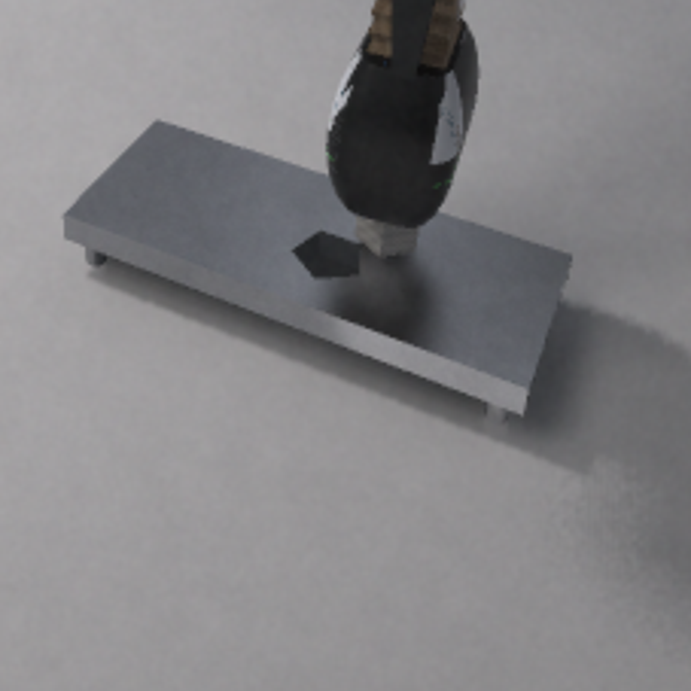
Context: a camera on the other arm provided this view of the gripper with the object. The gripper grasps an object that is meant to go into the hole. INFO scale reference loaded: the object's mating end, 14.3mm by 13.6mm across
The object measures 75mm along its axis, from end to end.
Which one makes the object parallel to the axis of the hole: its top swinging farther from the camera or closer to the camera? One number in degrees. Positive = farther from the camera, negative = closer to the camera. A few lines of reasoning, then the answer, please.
If it were straight, the object would be seen about 50° from end-on
It's seen about 50° from end-on
Its top leans 50 - 50 = 0°
Answer: 0

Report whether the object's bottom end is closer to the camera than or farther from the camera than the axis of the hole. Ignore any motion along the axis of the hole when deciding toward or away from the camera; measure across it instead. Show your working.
Tip at (386, 238), hole at (329, 255)
Gap along the axis ≈ 1.2 mm
Pushed straight in, it lands at (386, 242)
Its miss has a component of 21.9 px farther from the camera
Scale that way ≈ 2.88 px/mm
Offset = 21.9 / 2.88 = 7.6 mm
Answer: Farther

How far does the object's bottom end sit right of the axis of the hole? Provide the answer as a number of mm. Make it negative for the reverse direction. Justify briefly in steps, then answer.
Tip at (386, 238), hole at (329, 255)
Gap along the axis ≈ 1.2 mm
Pushed straight in, it lands at (386, 242)
Its miss has a component of 54.5 px right
Scale that way ≈ 4.41 px/mm
Offset = 54.5 / 4.41 = 12.4 mm
Answer: 12.4

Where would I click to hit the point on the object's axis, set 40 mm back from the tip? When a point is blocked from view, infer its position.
(407, 93)

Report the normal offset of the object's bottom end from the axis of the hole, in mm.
14.5 mm
